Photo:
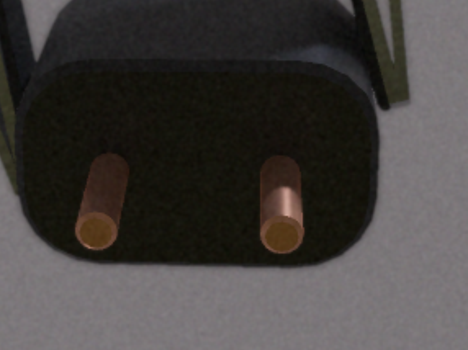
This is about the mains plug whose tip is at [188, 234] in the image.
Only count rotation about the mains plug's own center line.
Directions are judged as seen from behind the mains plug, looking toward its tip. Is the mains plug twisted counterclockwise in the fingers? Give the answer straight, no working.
Yes
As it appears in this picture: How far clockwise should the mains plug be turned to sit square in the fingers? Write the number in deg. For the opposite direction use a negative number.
-16
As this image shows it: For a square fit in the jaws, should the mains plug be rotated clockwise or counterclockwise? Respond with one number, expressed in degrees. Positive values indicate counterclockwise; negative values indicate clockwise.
16
